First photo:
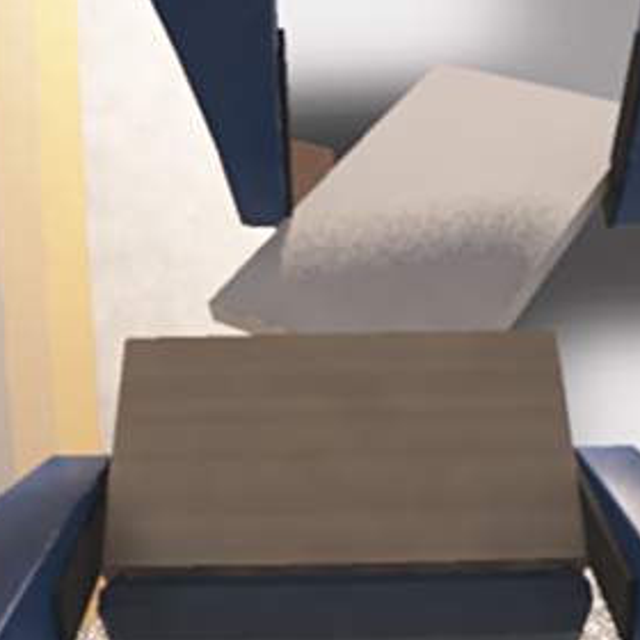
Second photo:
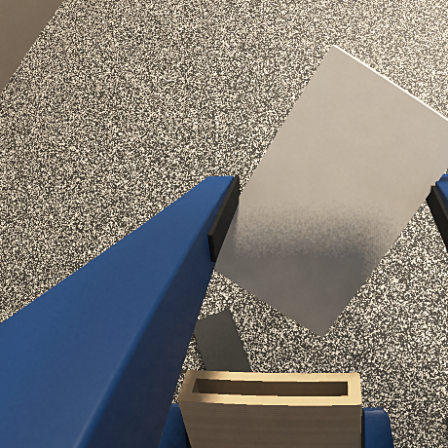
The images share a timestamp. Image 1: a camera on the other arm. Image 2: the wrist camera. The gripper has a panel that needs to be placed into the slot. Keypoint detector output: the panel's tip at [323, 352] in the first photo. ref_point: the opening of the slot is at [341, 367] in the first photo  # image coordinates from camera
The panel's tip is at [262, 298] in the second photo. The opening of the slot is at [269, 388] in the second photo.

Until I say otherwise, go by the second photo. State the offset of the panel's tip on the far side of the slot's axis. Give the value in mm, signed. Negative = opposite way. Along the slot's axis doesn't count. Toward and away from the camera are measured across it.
14.6

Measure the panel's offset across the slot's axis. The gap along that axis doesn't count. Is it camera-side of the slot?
No.

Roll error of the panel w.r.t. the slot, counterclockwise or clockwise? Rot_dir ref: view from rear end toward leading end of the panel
clockwise

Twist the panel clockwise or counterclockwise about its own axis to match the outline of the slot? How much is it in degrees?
counterclockwise, 10 degrees

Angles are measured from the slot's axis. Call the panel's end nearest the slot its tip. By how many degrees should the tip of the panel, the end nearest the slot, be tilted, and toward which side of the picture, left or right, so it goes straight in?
33° to the right

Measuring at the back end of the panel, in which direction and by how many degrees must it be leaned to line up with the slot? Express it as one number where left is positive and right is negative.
+33°

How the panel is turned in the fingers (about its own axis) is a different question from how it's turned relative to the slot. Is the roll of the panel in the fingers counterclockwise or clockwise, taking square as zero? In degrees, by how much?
clockwise, 9 degrees

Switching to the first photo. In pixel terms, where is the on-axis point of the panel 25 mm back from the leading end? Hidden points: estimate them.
[439, 213]

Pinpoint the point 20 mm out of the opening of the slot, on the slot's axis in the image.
[338, 206]

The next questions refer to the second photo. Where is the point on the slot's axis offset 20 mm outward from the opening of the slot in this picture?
[261, 311]

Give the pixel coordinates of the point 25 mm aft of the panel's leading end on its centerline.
[323, 207]

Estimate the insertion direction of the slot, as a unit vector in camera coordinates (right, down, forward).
[0.00, 0.94, 0.35]

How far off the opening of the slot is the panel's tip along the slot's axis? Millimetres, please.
13.1 mm

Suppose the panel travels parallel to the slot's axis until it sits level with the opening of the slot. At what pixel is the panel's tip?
[267, 344]

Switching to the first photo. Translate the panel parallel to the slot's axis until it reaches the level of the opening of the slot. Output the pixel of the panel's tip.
[324, 457]

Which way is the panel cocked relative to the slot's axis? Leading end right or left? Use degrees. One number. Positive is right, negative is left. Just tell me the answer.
-33

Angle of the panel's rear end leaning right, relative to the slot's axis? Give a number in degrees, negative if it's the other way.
33

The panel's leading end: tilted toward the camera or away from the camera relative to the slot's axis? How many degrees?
toward, 2 degrees
